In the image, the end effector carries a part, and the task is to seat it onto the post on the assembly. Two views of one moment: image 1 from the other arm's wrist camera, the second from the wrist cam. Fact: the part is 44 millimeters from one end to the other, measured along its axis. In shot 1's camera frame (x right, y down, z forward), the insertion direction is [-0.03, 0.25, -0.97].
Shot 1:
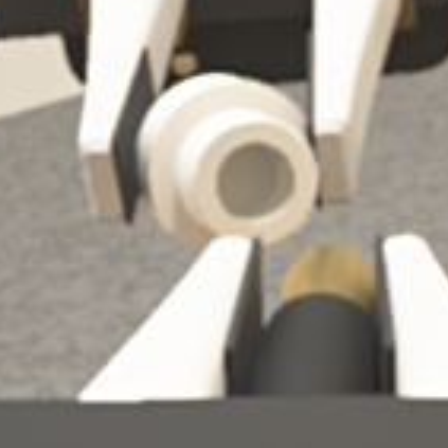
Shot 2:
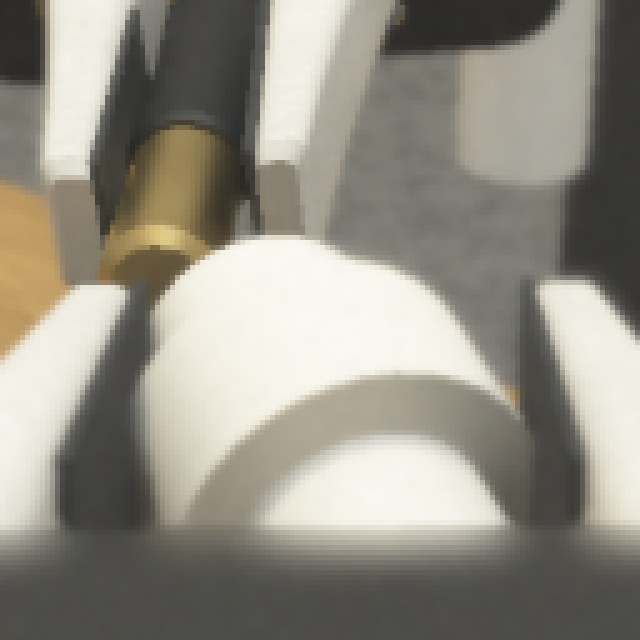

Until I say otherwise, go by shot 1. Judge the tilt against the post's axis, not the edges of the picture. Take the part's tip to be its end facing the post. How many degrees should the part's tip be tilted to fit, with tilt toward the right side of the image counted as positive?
-18°

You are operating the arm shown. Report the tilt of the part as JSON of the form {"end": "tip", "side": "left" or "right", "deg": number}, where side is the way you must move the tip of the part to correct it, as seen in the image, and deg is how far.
{"end": "tip", "side": "left", "deg": 18}

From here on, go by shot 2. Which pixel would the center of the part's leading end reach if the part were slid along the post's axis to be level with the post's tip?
(280, 201)

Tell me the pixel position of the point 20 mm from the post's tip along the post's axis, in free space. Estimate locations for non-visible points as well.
(121, 429)

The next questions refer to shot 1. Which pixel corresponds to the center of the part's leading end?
(256, 182)

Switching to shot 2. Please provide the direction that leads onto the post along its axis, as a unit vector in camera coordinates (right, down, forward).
[0.01, -0.51, 0.86]

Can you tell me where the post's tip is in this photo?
(158, 287)

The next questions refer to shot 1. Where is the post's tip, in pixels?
(332, 284)

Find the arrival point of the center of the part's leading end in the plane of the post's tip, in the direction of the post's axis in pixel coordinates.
(235, 222)

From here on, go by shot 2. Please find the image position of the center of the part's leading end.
(258, 337)

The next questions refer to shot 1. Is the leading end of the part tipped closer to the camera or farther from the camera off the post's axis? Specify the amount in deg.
Closer, 12 degrees

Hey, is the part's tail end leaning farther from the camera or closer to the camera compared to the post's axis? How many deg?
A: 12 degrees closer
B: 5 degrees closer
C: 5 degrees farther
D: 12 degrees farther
D

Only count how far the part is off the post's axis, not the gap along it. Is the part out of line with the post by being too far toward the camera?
Yes

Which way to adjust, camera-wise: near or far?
Far.

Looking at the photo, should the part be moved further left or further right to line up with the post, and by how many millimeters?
Further right, 13 mm

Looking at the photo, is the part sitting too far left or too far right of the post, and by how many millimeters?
Too far left, 13 mm

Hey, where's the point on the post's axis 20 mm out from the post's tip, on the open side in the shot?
(340, 237)
